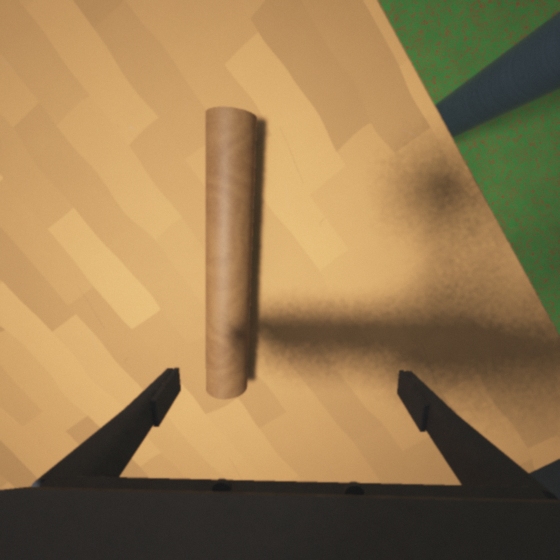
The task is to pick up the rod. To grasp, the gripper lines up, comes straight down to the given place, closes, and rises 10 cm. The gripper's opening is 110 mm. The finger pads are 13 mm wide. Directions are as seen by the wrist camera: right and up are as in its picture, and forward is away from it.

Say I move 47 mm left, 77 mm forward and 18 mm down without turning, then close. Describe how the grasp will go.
It slips out of the fingers as they lift.

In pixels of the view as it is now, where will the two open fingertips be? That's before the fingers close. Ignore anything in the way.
(155, 367) and (295, 369)
